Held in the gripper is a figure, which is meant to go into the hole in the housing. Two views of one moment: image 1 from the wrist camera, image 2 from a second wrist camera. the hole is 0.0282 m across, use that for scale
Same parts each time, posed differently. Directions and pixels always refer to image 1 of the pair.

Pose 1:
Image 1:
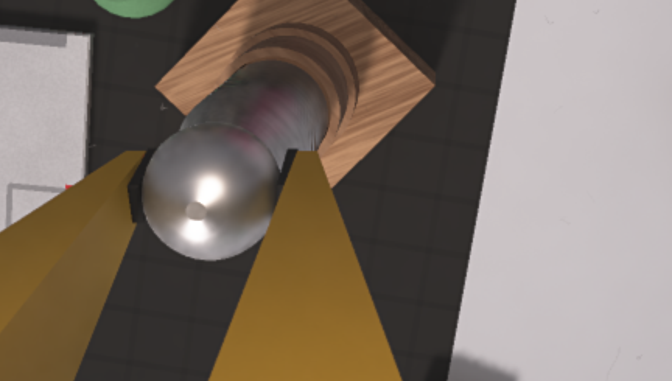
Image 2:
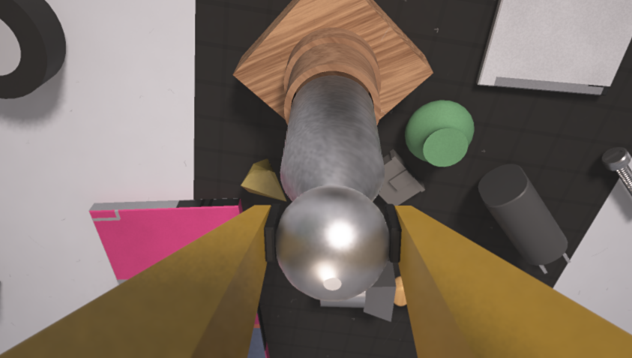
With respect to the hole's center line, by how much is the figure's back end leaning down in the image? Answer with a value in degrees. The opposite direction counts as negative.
0
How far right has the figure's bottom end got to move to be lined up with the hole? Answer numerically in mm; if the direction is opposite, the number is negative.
0.0
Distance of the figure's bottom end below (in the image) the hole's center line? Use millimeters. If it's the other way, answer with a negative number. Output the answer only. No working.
+0.1

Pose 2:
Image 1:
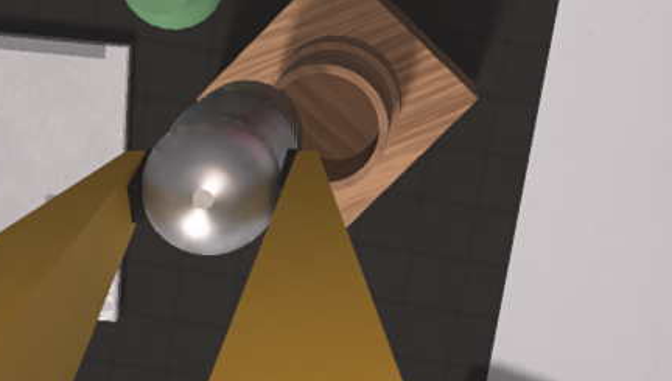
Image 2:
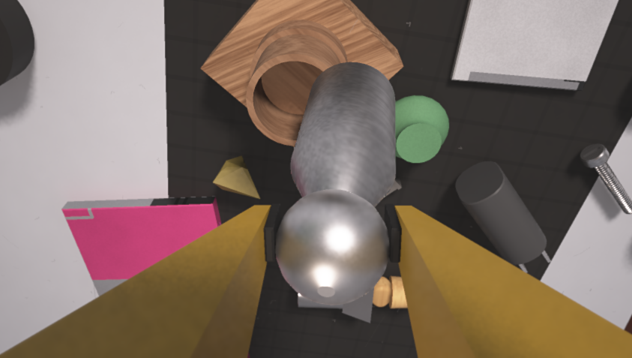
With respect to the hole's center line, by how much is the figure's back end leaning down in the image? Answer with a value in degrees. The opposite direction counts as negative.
-6
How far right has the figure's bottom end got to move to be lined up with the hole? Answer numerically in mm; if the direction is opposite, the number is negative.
+18.6
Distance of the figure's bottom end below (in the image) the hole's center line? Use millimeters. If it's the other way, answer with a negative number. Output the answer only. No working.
+1.2
